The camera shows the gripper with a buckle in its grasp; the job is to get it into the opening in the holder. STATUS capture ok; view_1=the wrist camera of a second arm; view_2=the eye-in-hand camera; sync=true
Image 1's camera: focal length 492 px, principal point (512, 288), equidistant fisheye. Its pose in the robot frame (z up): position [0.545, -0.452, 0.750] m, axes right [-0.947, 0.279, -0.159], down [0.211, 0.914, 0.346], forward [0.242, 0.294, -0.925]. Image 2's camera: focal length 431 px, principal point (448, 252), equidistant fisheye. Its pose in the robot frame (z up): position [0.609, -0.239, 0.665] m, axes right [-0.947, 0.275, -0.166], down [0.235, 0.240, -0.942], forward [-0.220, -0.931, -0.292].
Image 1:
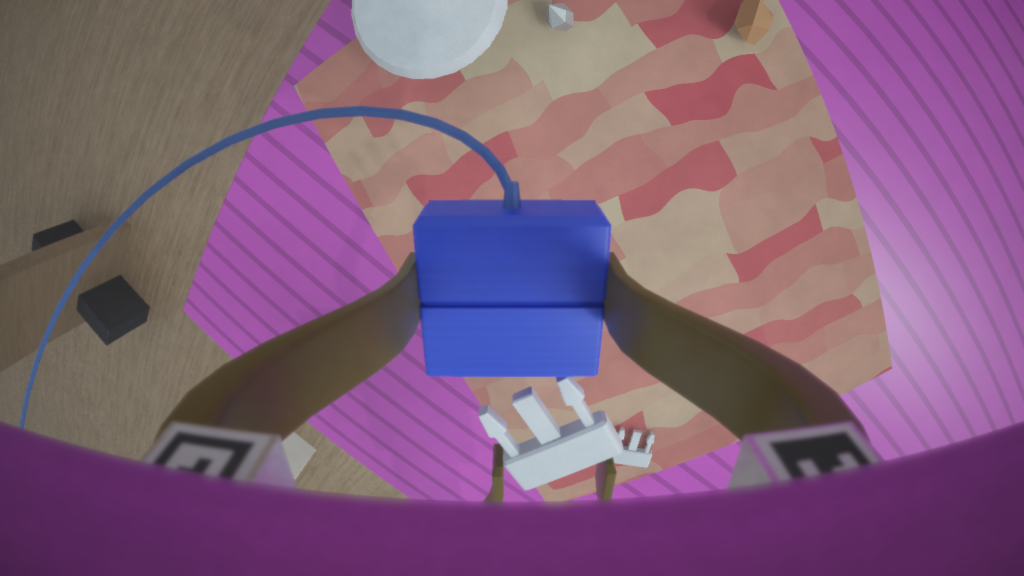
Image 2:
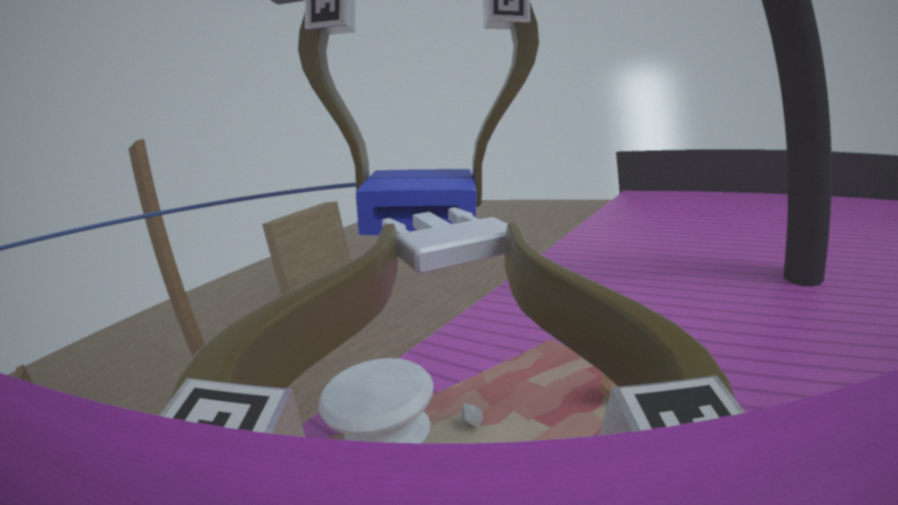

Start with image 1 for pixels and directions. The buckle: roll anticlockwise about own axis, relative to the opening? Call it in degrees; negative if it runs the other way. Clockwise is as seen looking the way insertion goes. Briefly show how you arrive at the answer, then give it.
Across its leading end, its midline runs from (478, 412) to (566, 373)
Matched to the opening, that would run from (478, 412) to (566, 373)
So it's rolled about 0°
=> 0

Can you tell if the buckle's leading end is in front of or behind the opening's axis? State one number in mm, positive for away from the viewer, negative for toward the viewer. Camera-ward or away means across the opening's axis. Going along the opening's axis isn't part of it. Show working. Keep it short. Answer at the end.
Image 1: leading end at (521, 393), opening at (511, 359)
Image 2: leading end at (420, 219), opening at (415, 212)
Let g be the gap along the axis, d the offset away from image 1's camera, and s the offset to the right in image 1
s ≈ 2.7 mm
In image 1 it looks 9.9 mm out along the axis: 0.84 g - 0.55 d + 0.01 s = 9.9
In image 2 it looks 1.7 mm out along the axis: 0.29 g + 0.92 d - 0.28 s = 1.7
Solving: g = 11.2 mm, d = -0.9 mm
=> -0.9

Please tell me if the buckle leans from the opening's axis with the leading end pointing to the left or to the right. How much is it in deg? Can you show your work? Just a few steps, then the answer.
Leading end at (521, 393)
30 mm back along its center line: (566, 458)
If it were straight, that would be at (520, 467)
The difference has a component of 45.8 px to the right
At about 3.15 px/mm, that's 45.8 / 3.15 = 14.5 mm
Its rear end leans asin(14.5 / 30) = 29° that way, so its leading end points to the left
=> Left, 29°

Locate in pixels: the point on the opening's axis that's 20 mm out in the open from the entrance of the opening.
(511, 415)

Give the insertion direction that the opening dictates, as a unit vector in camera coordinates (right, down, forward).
[0.00, -0.91, -0.42]

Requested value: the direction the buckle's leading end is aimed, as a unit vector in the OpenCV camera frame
[-0.49, -0.79, -0.37]

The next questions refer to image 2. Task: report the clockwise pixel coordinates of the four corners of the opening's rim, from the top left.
(372, 206), (459, 205), (459, 219), (373, 220)

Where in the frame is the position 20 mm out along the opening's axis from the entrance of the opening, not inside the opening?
(411, 229)

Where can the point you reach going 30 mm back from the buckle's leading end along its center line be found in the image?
(465, 246)

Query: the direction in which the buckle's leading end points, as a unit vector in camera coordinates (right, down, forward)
[-0.48, -0.33, 0.81]

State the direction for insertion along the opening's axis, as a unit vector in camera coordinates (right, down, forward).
[0.00, -0.37, 0.93]

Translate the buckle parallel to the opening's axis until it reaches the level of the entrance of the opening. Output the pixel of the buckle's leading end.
(422, 210)

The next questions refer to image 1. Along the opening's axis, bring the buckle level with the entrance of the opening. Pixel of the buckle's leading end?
(521, 360)
